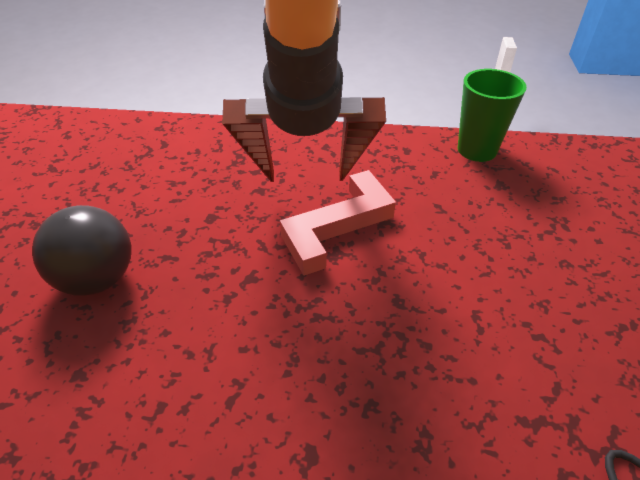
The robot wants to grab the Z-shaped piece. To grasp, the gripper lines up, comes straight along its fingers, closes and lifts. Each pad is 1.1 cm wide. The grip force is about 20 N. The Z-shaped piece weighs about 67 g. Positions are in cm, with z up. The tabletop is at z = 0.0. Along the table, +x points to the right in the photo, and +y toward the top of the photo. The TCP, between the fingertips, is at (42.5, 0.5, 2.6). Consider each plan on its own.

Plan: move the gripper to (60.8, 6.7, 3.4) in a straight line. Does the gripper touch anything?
Yes

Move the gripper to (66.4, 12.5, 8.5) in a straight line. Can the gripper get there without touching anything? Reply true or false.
false

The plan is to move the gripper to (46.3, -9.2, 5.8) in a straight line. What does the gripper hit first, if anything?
Nothing

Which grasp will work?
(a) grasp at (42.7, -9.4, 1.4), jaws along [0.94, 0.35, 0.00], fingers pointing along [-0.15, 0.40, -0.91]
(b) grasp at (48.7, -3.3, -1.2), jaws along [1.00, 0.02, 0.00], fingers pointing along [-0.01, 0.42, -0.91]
(a)

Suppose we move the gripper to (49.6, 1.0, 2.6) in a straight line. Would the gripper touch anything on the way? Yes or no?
No

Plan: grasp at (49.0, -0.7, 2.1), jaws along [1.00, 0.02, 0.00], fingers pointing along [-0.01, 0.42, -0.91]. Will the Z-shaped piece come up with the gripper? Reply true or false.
false
